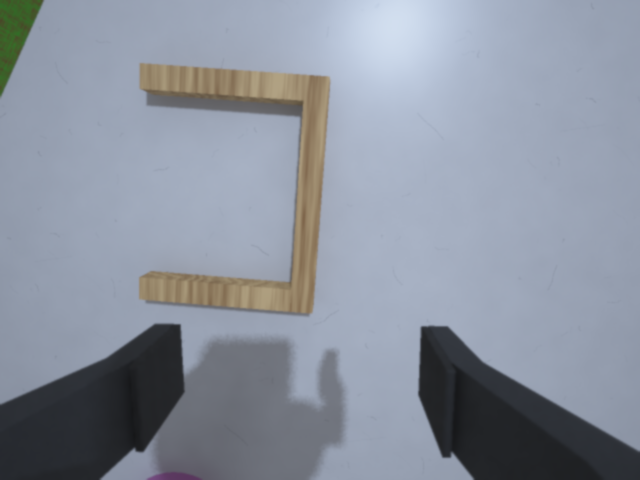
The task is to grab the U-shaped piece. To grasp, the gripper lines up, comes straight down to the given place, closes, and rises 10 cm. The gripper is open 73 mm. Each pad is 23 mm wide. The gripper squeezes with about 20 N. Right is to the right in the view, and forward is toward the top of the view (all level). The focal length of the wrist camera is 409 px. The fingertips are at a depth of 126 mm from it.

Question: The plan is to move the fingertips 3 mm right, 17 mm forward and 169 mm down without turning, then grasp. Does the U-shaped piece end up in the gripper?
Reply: Yes.

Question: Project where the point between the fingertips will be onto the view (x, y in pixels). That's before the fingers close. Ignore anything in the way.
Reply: (323, 231)

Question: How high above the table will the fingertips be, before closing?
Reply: 11 mm
